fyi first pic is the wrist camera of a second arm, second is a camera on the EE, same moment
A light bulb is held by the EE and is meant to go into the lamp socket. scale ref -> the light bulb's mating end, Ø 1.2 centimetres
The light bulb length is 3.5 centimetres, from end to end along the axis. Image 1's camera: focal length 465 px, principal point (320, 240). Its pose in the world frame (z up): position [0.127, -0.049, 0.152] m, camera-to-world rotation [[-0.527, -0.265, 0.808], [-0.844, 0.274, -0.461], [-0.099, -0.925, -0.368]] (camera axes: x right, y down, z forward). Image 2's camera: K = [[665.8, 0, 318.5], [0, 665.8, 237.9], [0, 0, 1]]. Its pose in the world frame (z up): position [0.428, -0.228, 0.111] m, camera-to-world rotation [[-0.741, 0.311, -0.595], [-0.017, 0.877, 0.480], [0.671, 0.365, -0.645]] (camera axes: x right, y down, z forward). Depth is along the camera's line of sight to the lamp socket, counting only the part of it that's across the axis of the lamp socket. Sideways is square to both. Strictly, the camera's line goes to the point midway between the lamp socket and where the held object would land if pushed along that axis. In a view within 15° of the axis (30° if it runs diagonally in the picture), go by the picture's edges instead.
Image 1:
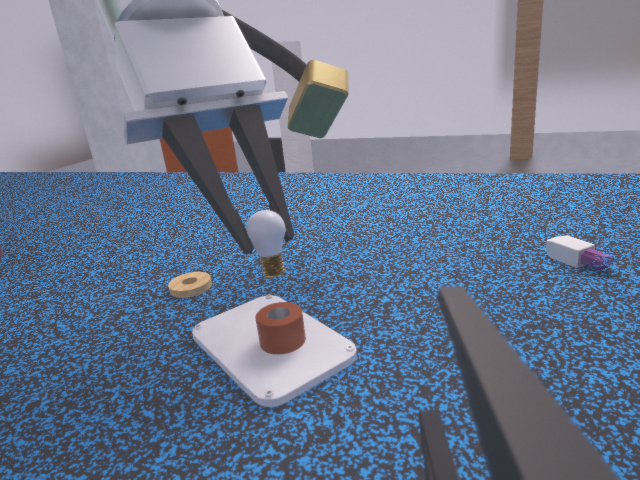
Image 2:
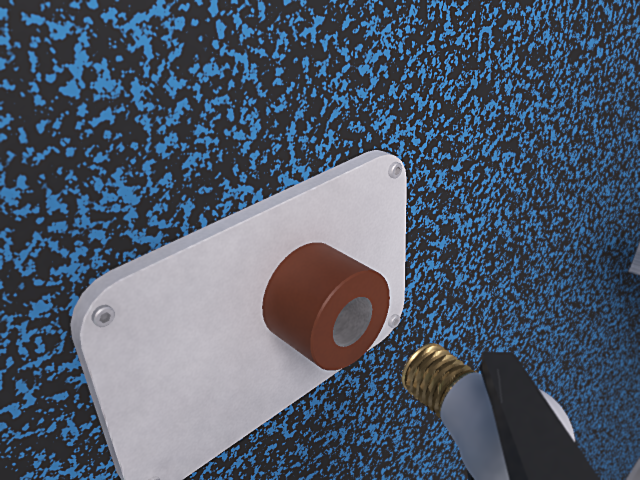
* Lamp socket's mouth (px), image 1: (278, 313)
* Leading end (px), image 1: (274, 274)
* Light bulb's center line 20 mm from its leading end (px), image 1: (267, 238)
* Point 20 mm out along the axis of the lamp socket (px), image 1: (273, 281)
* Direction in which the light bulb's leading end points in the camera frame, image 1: [0.16, 0.95, 0.26]
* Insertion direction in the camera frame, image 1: [0.10, 0.92, 0.37]
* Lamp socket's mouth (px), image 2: (353, 321)
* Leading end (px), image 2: (421, 366)
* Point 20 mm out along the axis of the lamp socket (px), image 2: (418, 363)
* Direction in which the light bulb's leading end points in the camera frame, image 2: [-0.57, -0.40, 0.72]
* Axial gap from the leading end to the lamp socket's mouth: 22.5 mm
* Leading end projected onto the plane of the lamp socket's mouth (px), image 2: (346, 318)
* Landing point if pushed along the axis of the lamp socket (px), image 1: (280, 310)

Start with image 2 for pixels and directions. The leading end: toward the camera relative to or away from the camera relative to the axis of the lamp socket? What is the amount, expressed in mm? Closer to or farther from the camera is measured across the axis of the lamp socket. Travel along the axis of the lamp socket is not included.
3.2 mm toward

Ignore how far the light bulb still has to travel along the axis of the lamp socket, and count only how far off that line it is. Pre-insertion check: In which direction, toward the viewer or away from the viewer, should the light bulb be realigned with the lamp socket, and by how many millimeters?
Away from the viewer, 3.2 mm

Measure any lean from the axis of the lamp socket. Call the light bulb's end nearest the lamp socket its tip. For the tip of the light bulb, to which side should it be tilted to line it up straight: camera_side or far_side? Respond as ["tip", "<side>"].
["tip", "camera_side"]

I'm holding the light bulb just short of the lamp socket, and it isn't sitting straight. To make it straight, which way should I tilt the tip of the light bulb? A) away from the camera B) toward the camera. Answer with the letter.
B

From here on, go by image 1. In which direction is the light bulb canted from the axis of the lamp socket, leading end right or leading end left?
Right
